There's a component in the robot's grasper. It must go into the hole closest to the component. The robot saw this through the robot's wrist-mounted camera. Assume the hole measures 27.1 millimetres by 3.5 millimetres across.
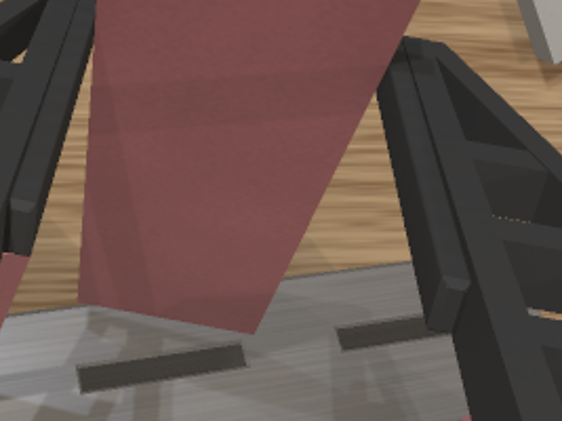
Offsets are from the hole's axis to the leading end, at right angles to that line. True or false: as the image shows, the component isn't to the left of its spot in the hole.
False
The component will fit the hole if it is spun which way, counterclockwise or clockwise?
counterclockwise
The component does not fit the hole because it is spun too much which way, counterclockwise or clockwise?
clockwise
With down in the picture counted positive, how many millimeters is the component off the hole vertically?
-4.6 mm
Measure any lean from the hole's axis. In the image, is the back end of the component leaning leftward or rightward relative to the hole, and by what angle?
Leftward, 9.7°
